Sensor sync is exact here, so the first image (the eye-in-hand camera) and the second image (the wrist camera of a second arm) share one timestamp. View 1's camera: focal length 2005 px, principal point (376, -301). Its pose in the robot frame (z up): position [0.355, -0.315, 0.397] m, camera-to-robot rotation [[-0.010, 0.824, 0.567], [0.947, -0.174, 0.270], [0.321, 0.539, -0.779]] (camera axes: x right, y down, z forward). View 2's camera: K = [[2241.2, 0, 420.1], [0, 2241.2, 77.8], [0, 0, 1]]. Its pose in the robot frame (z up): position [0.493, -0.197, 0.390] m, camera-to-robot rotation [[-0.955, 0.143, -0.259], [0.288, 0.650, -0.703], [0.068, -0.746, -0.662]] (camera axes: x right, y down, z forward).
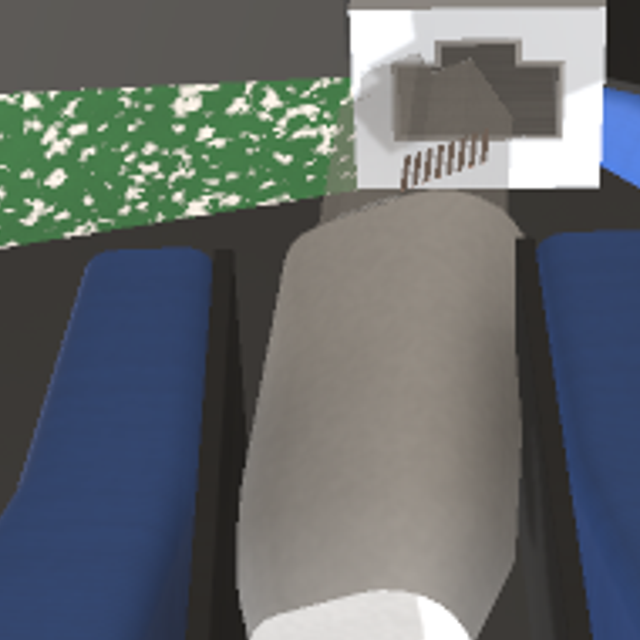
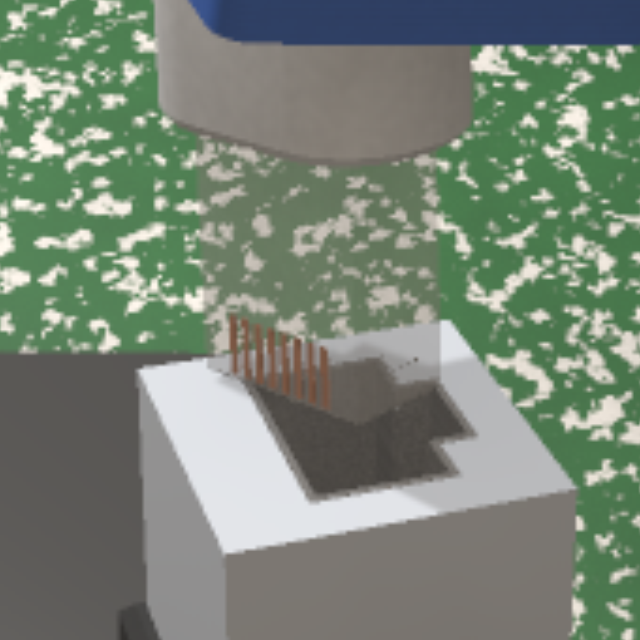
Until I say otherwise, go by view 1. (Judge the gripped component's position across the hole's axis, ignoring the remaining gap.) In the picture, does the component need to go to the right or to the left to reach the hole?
It needs to go to the right.
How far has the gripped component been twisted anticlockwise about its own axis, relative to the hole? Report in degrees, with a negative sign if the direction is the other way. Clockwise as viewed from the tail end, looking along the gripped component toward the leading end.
29
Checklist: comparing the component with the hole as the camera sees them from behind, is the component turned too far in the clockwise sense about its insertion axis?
No
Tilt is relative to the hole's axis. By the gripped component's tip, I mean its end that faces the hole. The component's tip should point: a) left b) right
a
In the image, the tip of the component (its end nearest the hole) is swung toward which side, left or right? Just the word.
right
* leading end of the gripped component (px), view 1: (426, 109)
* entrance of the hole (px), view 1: (478, 101)
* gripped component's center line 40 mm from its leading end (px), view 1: (368, 575)
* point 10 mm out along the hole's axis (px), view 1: (481, 197)
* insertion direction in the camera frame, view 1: [0.02, -0.53, 0.85]
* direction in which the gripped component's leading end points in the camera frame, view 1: [0.11, -0.53, 0.84]
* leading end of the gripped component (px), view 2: (322, 379)
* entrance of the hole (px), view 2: (347, 426)
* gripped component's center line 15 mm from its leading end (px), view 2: (313, 120)
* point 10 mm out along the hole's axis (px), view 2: (346, 259)
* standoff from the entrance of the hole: 0.7 mm
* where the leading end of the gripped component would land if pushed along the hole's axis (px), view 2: (322, 390)
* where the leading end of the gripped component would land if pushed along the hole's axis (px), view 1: (426, 103)
